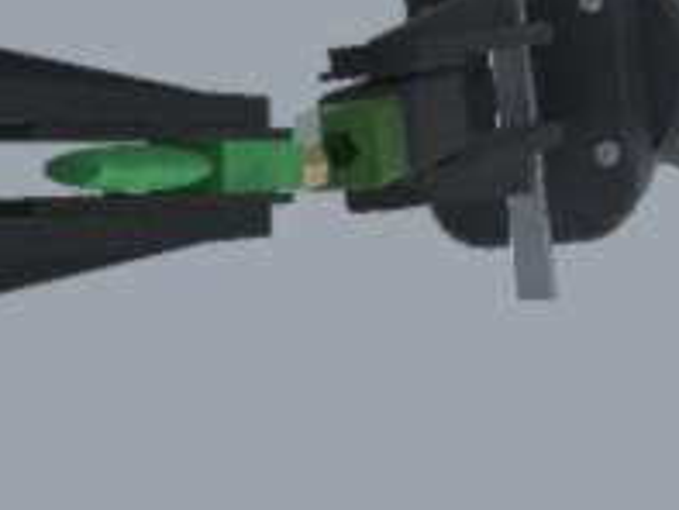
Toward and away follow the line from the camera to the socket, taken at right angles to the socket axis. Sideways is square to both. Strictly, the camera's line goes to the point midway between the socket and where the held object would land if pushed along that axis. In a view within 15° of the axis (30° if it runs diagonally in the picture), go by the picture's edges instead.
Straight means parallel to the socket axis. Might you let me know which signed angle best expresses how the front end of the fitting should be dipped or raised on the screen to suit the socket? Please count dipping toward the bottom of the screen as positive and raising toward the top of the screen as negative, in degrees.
-11.1°
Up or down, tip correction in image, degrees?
Up 11.1°
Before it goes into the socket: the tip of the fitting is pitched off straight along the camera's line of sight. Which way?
Toward the lens
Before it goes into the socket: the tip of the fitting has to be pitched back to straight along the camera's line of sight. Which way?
Away from the lens
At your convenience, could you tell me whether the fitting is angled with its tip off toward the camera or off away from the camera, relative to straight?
Toward
